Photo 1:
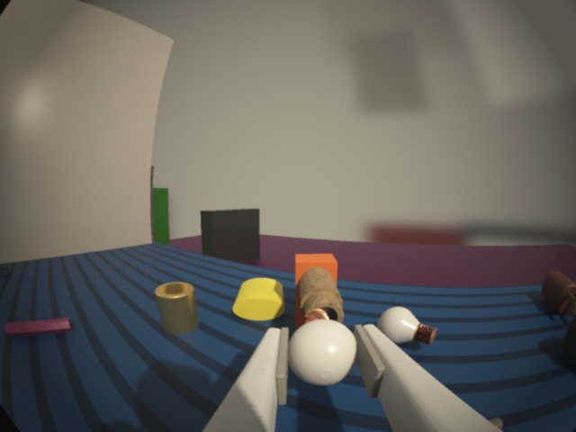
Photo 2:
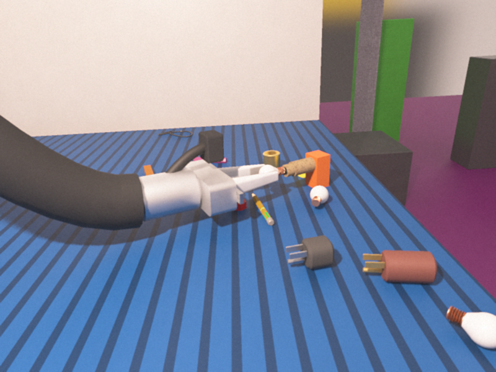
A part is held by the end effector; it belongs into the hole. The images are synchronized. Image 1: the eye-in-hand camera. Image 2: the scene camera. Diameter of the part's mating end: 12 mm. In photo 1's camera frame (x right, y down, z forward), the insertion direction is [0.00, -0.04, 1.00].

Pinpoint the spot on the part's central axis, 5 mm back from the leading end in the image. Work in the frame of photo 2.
[280, 171]
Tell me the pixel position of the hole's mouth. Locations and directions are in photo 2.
[284, 171]
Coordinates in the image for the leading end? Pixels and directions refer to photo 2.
[283, 170]
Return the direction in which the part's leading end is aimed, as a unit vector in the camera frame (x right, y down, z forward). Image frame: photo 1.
[0.00, 0.00, 1.00]
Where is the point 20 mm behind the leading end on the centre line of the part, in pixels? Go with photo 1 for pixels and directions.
[320, 342]
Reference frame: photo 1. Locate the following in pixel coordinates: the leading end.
[316, 319]
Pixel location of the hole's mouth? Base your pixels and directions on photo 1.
[324, 318]
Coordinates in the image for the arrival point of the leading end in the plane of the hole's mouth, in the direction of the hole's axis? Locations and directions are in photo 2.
[283, 170]
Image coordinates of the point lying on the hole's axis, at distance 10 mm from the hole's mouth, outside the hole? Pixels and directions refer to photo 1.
[327, 329]
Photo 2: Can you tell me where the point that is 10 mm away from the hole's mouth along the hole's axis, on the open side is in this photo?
[279, 172]
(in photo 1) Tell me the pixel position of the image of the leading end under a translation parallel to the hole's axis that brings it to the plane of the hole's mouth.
[316, 318]
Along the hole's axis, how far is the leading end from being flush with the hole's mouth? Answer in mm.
0.4 mm
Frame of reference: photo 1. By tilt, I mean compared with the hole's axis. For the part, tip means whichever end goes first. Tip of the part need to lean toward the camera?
Yes
